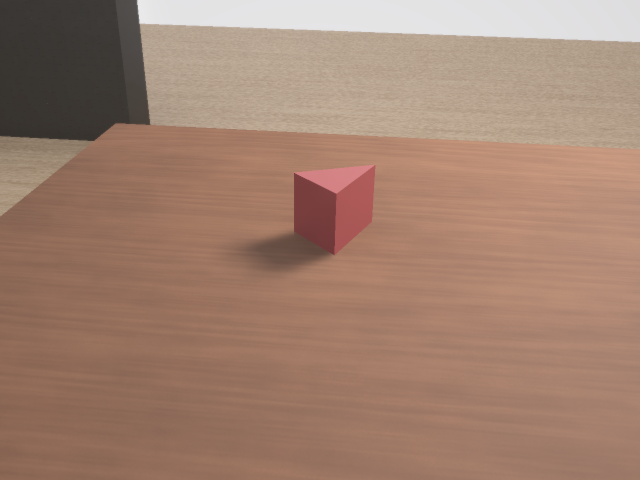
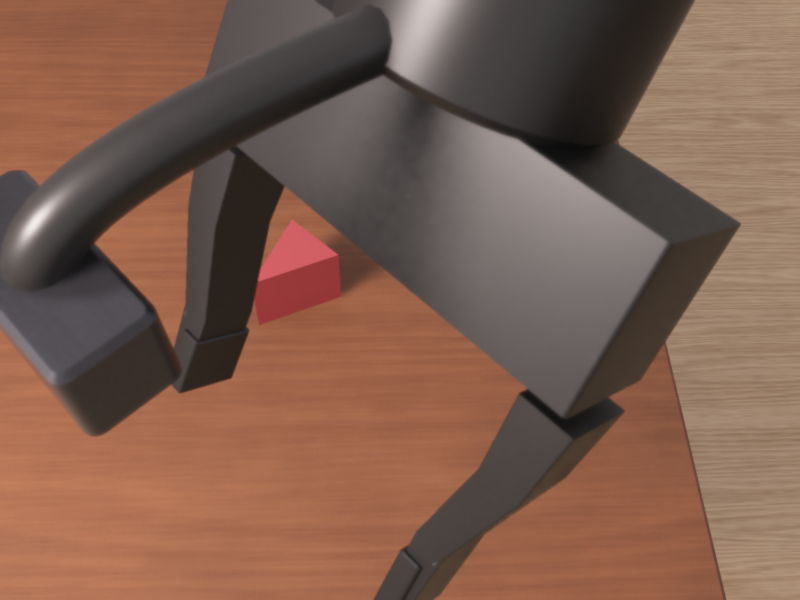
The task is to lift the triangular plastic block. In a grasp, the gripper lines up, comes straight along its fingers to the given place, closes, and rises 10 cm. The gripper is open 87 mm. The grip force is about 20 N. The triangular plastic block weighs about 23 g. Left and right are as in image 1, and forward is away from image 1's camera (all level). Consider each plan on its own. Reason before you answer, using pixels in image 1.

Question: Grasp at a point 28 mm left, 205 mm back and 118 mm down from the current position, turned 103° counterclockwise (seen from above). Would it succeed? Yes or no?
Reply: Open fingertips: (214, 218) and (335, 167)
Their height above the table: 34 mm
Way in: a finger hits the triangular plastic block at (353, 171).
Answer: No

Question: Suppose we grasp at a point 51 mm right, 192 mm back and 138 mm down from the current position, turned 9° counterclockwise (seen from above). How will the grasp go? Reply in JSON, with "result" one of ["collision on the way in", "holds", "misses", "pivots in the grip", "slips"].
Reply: Open fingertips: (367, 195) and (501, 247)
Their height above the table: 13 mm
Way in: a finger hits the triangular plastic block at (336, 169).
Answer: {"result": "collision on the way in"}

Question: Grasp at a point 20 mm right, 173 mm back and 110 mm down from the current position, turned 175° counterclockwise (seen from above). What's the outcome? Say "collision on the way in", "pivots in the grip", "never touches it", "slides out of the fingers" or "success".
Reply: Open fingertips: (328, 132) and (423, 182)
Their height above the table: 42 mm
Way in: clear.
Between the pads: nothing. They close 4 mm short of it.
Answer: never touches it

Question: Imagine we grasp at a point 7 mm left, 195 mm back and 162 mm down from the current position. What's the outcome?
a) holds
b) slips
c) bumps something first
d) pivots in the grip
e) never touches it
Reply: Open fingertips: (277, 229) and (372, 293)
Their height above the table: -11 mm
Way in: a finger hits the table at (245, 216).
Answer: c
